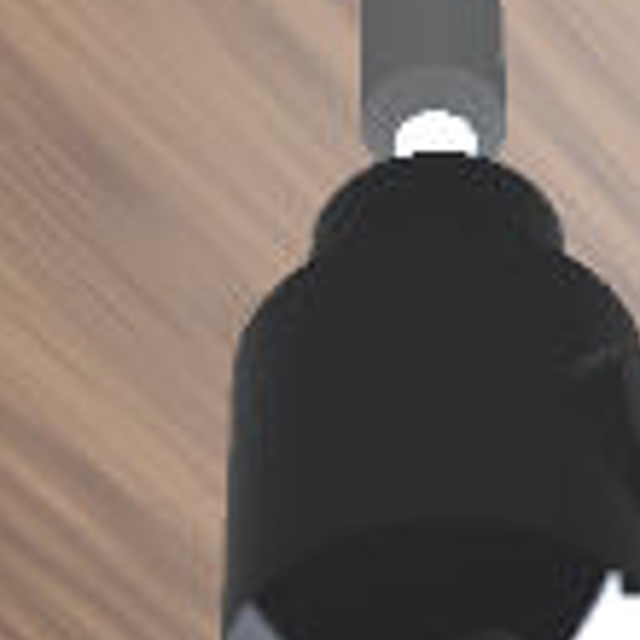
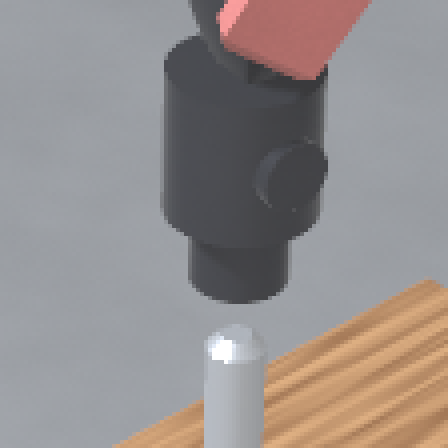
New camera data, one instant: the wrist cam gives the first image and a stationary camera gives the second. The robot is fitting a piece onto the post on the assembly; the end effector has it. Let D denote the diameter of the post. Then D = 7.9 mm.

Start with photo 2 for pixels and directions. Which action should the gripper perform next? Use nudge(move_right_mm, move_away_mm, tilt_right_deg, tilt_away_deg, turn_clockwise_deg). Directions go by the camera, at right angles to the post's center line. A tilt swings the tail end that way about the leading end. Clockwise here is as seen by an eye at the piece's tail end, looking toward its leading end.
nudge(0.0, 0.0, 0, 0, 0)
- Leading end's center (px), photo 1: (437, 249)
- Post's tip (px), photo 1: (434, 145)
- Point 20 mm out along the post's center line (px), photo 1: (440, 393)
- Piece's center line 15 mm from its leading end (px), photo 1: (441, 444)
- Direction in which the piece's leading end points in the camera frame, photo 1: [0.00, -0.71, 0.70]
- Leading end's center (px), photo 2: (238, 277)
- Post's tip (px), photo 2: (236, 333)
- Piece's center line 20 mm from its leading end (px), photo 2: (243, 143)
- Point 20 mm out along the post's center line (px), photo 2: (241, 202)
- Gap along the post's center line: 8.8 mm
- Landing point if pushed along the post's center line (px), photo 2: (236, 333)
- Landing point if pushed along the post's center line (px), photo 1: (434, 145)

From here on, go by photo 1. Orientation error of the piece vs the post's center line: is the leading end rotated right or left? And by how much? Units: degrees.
0°
